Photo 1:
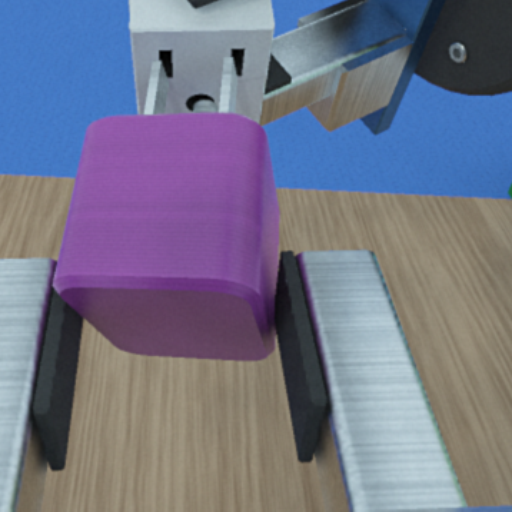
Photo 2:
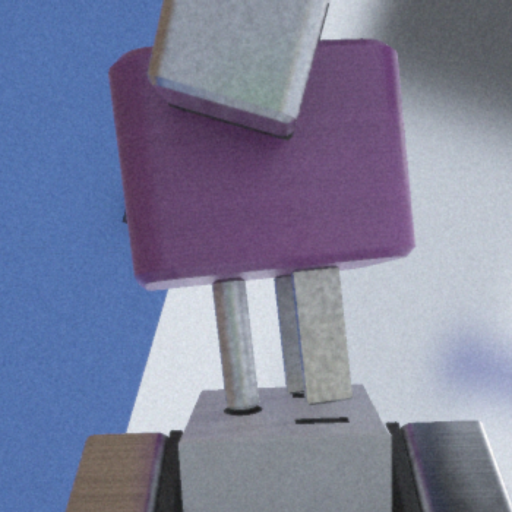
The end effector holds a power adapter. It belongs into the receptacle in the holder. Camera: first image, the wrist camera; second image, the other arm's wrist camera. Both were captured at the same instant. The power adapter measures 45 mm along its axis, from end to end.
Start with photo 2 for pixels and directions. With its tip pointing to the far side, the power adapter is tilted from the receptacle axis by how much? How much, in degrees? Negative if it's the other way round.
-8
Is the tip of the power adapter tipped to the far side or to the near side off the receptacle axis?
near side
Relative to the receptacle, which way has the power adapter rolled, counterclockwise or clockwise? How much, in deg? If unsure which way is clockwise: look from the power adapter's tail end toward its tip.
11° counterclockwise
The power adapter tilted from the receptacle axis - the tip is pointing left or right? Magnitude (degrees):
4° right
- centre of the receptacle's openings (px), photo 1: (200, 82)
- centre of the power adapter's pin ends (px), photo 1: (200, 86)
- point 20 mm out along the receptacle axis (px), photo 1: (205, 172)
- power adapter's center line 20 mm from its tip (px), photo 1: (190, 181)
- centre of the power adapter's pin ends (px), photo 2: (283, 401)
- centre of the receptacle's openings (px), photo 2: (283, 408)
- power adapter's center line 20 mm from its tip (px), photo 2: (267, 263)
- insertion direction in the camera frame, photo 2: [0.04, 0.98, 0.21]
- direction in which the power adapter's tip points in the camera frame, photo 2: [0.11, 0.99, 0.07]
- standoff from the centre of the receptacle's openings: 1.0 mm
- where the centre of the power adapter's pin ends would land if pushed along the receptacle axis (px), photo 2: (283, 408)
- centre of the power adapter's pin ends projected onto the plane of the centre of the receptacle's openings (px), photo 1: (200, 82)
